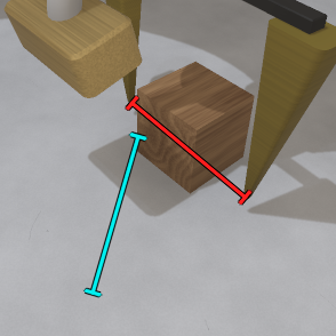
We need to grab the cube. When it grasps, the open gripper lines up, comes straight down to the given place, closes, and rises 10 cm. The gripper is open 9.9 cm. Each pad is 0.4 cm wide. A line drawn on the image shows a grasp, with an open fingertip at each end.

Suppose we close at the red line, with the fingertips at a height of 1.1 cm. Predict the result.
It's held firmly, and lifts cleanly.
